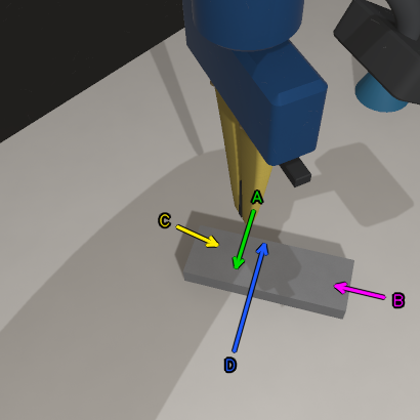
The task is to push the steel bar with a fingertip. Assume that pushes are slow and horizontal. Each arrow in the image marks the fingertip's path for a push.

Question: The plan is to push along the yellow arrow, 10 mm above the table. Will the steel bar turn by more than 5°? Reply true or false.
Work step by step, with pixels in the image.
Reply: The push goes from (177, 226) to (216, 244).
In the image, it goes mostly right.
The center of mass is at (268, 270).
The push's line passes through the center of mass.
Pushing right, through the center of mass, slides it with almost no turn.
Answer: false
